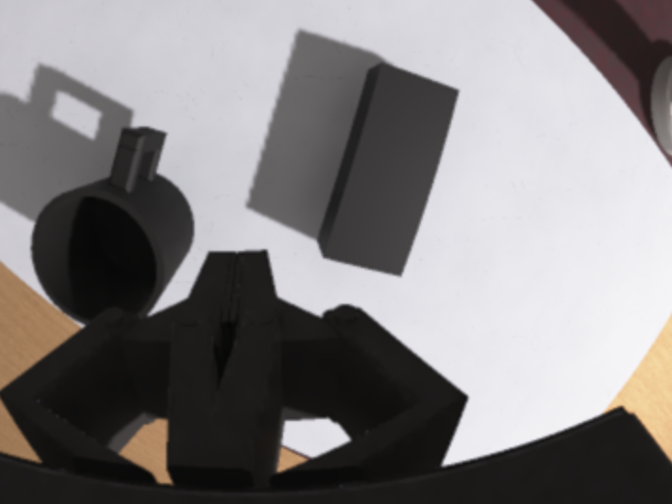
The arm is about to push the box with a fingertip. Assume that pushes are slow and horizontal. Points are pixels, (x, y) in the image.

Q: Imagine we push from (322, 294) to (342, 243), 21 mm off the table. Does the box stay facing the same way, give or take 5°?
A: Yes.
